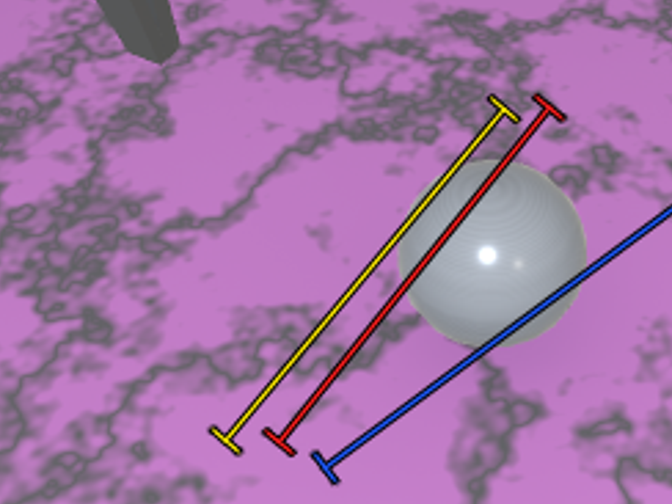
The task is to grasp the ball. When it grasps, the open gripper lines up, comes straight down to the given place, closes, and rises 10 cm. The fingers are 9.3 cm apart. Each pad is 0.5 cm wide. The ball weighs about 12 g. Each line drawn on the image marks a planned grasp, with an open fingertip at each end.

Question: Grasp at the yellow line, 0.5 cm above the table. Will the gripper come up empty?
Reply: Yes.
